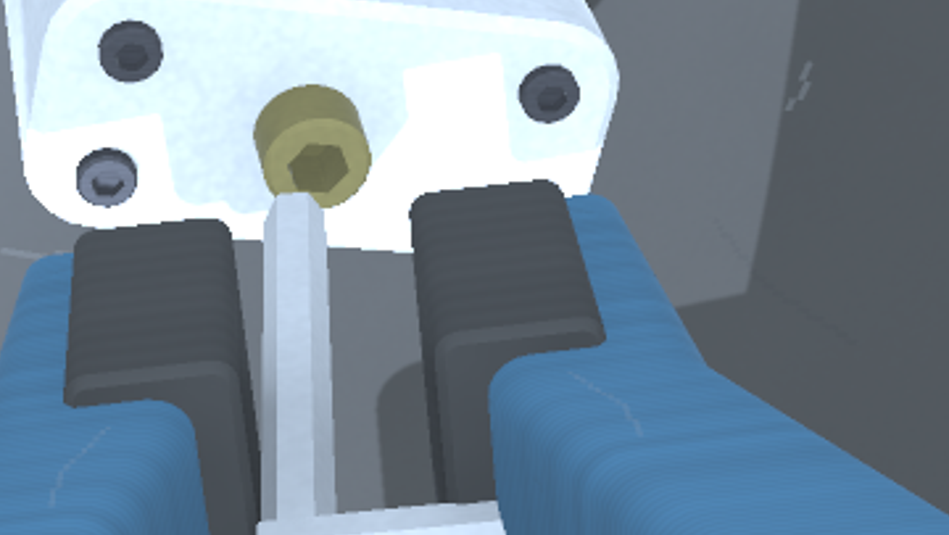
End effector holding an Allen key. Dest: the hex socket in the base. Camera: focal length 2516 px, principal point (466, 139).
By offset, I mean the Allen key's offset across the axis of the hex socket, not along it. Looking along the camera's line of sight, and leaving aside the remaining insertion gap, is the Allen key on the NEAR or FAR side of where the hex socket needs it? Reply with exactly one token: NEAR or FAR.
NEAR
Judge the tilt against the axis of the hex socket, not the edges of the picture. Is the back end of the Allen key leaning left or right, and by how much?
Left, 7°
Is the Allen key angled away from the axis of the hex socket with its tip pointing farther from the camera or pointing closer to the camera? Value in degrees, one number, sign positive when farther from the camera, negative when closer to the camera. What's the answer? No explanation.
7
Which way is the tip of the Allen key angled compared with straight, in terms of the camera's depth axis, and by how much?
Away from the camera, 7°
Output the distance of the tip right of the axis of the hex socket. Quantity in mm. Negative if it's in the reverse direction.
-2.3
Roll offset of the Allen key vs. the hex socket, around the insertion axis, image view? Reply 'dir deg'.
ccw 17
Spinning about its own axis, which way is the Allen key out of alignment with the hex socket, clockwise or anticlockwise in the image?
It's out anticlockwise.
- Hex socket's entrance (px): (318, 168)
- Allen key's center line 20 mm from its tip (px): (296, 381)
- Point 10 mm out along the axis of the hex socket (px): (343, 252)
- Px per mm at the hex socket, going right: 15.1
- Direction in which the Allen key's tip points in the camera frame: [-0.07, -0.45, 0.89]
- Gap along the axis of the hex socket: 6.3 mm
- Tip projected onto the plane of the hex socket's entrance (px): (280, 162)
